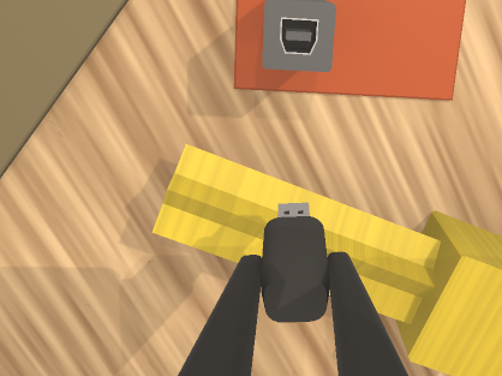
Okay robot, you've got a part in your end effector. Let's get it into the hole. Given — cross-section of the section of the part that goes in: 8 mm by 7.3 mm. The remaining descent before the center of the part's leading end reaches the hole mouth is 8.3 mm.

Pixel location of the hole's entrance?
[298, 36]

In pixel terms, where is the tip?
[293, 215]

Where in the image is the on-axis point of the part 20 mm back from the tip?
[294, 254]

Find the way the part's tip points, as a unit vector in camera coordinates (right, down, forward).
[-0.02, -0.41, 0.91]

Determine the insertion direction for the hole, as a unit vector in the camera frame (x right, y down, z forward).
[-0.04, -0.31, 0.95]

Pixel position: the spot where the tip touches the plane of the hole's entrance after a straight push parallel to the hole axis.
[293, 204]

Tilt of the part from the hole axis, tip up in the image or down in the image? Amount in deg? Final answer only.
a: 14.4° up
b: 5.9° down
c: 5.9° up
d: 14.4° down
c

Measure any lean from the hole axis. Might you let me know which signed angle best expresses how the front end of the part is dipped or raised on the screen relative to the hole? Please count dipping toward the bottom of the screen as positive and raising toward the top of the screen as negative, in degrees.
-5.9°

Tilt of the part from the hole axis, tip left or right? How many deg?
1.0° right

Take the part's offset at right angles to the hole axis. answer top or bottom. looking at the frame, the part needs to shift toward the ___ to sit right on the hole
top

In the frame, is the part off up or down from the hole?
down

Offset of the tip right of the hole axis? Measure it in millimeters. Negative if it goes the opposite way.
-1.6

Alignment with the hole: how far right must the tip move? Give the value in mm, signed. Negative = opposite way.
1.6
